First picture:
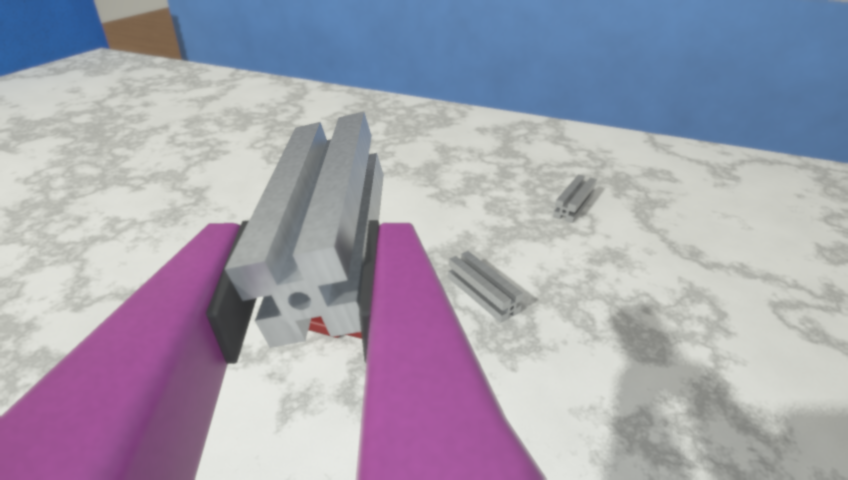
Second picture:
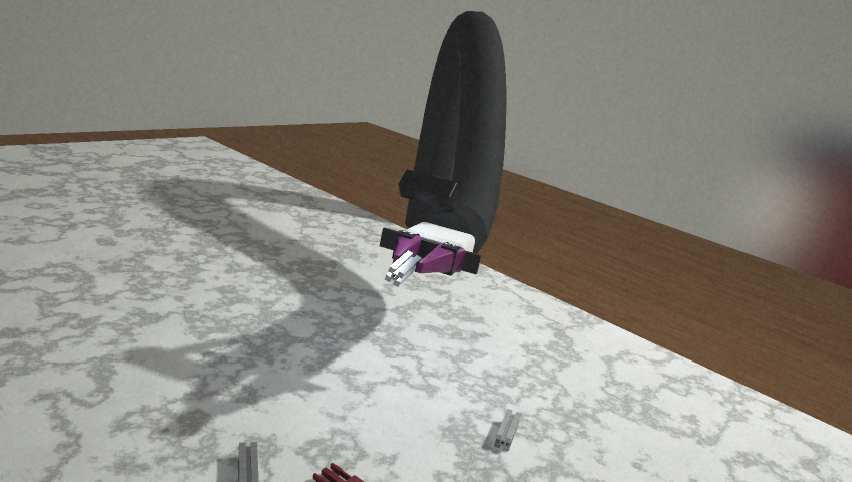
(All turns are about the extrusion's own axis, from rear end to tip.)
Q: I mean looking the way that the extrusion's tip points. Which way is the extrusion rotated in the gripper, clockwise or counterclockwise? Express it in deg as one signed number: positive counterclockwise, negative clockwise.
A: 13

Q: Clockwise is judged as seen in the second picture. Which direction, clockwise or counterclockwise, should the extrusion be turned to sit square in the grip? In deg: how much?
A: 13° counterclockwise

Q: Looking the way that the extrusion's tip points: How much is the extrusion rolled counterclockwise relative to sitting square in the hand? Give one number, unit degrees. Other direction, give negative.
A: 13

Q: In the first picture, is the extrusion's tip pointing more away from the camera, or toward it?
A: away

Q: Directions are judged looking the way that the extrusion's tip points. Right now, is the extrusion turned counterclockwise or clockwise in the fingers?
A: counterclockwise

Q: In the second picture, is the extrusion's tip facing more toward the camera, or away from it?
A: toward
